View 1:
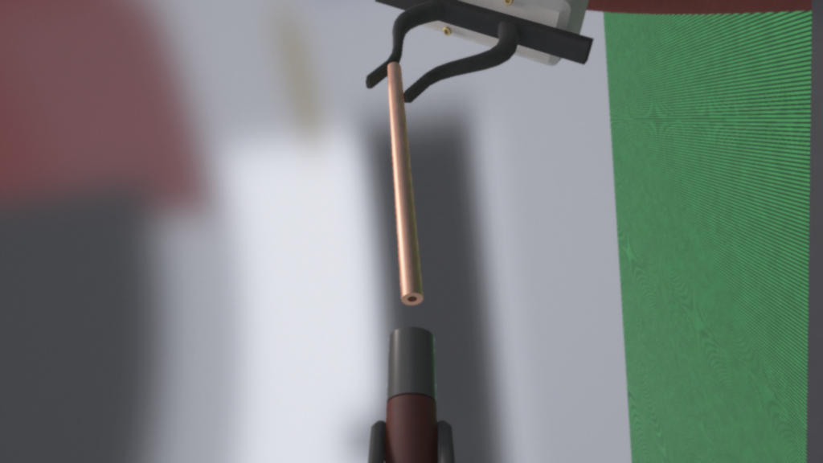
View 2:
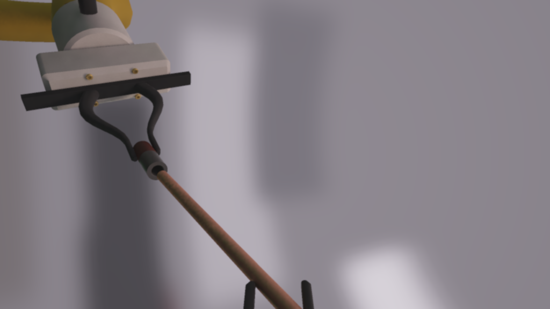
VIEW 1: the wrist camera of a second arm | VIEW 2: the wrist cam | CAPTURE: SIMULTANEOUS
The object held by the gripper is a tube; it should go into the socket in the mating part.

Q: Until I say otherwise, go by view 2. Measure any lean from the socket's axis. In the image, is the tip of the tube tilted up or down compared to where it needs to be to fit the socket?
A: down

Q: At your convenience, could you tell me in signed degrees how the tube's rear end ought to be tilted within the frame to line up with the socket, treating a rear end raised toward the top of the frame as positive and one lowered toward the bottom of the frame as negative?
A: -2°

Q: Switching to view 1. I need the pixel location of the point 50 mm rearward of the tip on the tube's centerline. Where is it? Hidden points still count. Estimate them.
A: [403, 183]

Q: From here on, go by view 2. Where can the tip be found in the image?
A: [162, 175]

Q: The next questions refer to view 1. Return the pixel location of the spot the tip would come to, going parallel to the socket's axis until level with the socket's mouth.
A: [412, 334]

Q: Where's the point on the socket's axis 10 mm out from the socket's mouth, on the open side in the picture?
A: [411, 309]

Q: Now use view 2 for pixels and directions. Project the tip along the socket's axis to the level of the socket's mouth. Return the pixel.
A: [156, 167]

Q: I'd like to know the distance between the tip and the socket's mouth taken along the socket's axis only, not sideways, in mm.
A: 12 mm

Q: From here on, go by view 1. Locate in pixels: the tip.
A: [412, 299]

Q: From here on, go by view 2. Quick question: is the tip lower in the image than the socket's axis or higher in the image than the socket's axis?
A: higher

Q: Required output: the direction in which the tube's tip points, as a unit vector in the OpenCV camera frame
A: [-0.60, -0.34, 0.72]

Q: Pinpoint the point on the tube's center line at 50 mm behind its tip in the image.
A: [198, 213]

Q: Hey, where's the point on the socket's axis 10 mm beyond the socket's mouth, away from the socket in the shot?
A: [162, 177]

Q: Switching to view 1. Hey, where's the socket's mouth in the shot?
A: [411, 338]

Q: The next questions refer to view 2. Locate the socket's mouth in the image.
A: [157, 170]
